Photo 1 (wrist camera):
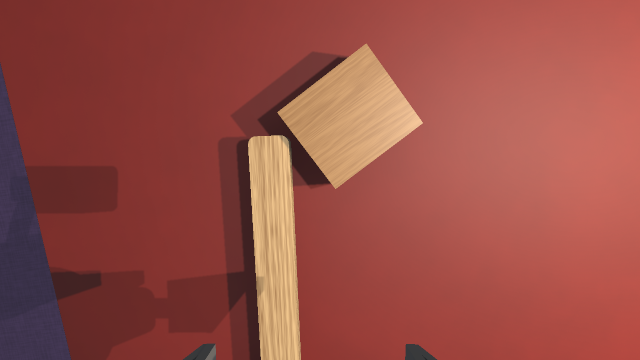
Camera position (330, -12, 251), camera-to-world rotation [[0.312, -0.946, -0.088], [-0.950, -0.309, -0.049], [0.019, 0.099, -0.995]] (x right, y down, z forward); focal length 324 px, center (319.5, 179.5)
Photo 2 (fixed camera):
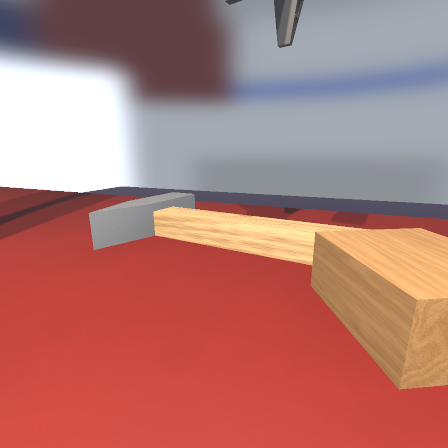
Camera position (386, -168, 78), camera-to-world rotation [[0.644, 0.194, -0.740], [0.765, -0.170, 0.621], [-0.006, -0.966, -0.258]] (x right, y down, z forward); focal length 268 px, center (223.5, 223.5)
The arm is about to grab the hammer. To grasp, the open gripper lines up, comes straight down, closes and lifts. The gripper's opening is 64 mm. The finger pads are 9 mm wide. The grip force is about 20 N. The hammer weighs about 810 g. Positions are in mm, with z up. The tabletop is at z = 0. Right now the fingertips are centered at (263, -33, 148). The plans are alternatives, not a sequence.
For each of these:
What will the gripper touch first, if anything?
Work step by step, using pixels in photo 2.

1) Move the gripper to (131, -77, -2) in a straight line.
Path of the gripper's tip: (264, 27) to (129, 235)
Height above the table: 148 mm to -2 mm
After 163 mm, a finger hits the hammer at (168, 199).
Answer: The hammer

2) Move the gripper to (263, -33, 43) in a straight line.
Path of the gripper's tip: (264, 27) to (259, 204)
Height above the table: 148 mm to 43 mm
Nothing is in the way.
Answer: Nothing
